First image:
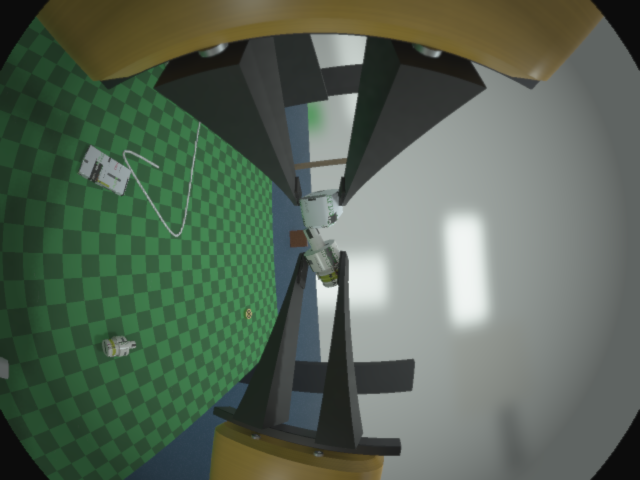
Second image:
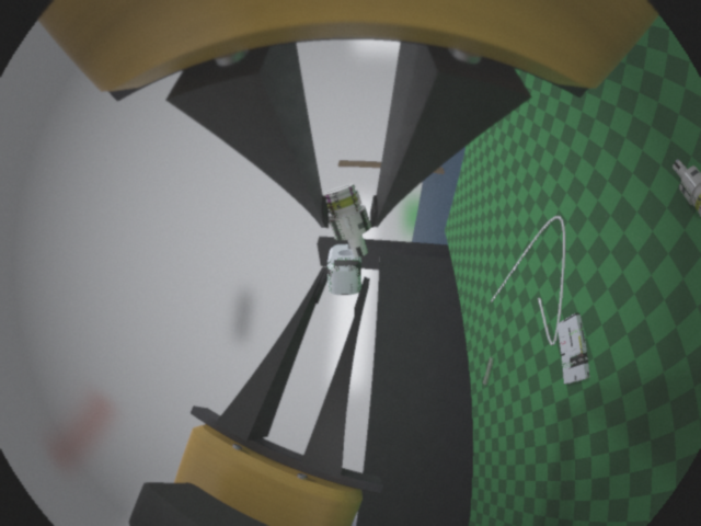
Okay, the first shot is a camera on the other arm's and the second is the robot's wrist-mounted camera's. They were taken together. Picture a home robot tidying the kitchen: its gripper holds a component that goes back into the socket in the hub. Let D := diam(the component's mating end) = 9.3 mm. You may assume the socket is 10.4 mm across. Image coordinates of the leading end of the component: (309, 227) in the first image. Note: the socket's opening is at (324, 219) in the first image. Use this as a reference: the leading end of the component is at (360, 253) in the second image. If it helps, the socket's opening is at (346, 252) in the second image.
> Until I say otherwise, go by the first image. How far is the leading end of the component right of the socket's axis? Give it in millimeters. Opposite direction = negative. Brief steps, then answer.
Tip at (309, 227), socket at (324, 219)
Gap along the axis ≈ 2.4 mm
Pushed straight in, it lands at (308, 223)
Its miss has a component of 16.4 px left
Scale that way ≈ 1.5 px/mm
Offset = 16.4 / 1.5 = 10.9 mm
Answer: -10.9

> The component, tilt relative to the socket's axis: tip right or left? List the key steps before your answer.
Tip at (309, 227)
30 mm back along its center line: (328, 265)
If it were straight, that would be at (316, 267)
The difference has a component of 12.4 px right
At about 1.43 px/mm, that's 12.4 / 1.43 = 8.7 mm
Its tail end leans asin(8.7 / 30) = 17° that way, so its tip points left
Answer: left
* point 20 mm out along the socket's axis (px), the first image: (328, 247)
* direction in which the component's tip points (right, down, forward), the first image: [-0.43, -0.88, -0.20]
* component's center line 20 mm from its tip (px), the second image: (350, 224)
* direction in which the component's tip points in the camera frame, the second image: [0.31, 0.86, 0.41]
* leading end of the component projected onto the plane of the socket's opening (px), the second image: (360, 257)

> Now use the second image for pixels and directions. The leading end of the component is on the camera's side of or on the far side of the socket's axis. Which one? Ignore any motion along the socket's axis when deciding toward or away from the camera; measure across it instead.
camera's side
